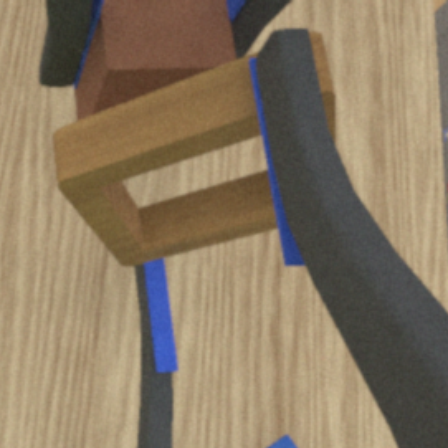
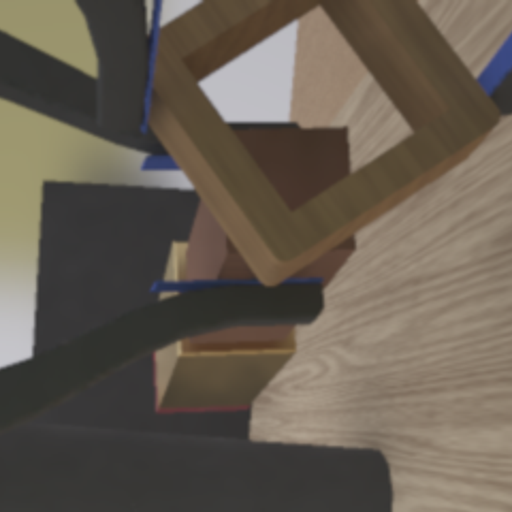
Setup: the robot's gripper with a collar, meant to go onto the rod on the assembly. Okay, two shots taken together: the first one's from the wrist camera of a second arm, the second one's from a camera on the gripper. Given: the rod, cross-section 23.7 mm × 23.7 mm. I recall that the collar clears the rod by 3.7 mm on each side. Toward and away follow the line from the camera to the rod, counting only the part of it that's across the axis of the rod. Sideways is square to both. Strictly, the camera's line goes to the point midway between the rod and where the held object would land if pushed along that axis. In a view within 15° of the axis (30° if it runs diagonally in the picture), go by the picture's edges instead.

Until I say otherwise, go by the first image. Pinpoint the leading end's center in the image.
(196, 150)

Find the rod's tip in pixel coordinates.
(151, 112)

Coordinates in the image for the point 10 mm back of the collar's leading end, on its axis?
(203, 195)

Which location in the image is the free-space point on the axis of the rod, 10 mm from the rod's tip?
(157, 156)

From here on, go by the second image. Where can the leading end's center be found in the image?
(298, 121)

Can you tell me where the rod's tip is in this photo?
(288, 189)

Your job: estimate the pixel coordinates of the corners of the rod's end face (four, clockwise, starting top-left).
(220, 130), (348, 126), (356, 249), (226, 253)

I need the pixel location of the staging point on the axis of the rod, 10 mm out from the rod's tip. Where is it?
(302, 161)

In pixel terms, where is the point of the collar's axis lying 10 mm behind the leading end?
(313, 86)

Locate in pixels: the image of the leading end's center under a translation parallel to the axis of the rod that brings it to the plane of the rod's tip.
(286, 148)

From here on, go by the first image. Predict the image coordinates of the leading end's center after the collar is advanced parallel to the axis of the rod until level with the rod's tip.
(190, 111)

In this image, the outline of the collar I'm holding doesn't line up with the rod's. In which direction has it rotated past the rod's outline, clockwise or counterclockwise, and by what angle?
Counterclockwise, 31.8°.

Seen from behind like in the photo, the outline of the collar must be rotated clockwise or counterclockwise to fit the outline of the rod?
clockwise

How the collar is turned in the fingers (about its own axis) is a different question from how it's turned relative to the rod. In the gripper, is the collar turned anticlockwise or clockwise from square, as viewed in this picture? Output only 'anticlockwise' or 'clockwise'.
anticlockwise

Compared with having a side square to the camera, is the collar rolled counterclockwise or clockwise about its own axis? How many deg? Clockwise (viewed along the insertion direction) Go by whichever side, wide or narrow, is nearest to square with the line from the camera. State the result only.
Counterclockwise, 6.0°

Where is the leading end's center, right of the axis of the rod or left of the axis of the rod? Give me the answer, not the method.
Right

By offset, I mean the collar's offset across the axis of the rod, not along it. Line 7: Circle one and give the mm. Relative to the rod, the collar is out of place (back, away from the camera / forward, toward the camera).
Back, away from the camera, 3.3 mm

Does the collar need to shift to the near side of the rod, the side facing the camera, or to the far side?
near
